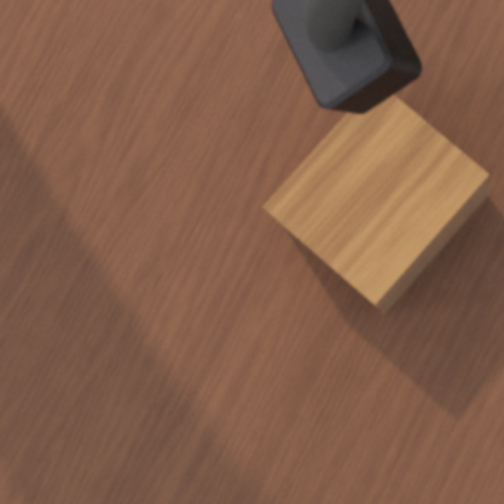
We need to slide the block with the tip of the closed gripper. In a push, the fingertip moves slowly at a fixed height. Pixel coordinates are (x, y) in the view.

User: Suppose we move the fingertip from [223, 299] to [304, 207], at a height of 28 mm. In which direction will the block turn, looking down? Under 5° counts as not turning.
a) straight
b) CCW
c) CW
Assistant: c
